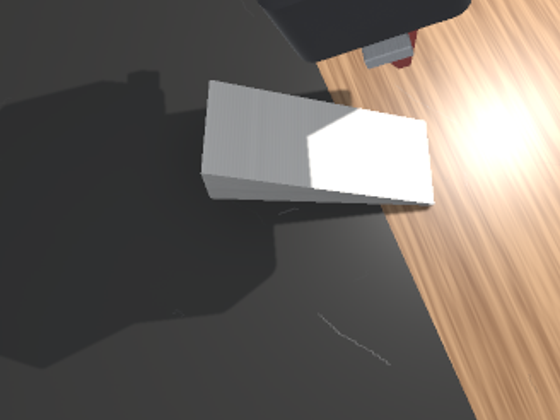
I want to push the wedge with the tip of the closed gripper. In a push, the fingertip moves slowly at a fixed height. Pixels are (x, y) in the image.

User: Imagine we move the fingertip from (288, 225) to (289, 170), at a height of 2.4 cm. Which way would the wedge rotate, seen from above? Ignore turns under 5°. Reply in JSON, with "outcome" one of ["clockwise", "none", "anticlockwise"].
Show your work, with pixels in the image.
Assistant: In the image, it goes mostly up.
The center of mass is at (291, 149). Projected to the push's height, it's at (292, 141).
The push's line passes through the center of mass.
Pushing up, through the center of mass, slides it with almost no turn.
Answer: {"outcome": "none"}
